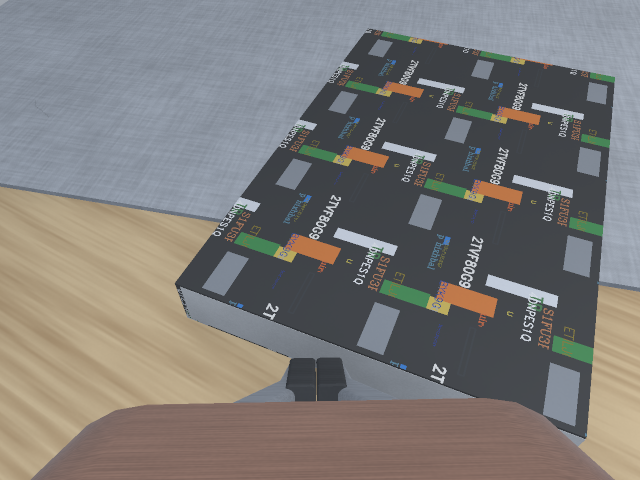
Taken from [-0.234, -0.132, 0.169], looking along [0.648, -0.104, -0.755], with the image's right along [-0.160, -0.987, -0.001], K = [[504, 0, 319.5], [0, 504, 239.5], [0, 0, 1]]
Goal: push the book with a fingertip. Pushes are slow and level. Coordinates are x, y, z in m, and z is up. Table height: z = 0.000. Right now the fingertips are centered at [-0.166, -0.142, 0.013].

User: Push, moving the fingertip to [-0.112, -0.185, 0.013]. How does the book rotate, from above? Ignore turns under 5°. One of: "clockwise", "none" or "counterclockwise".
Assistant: none

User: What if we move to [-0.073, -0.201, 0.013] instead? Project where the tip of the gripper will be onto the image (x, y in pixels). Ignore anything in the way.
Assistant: [414, 182]
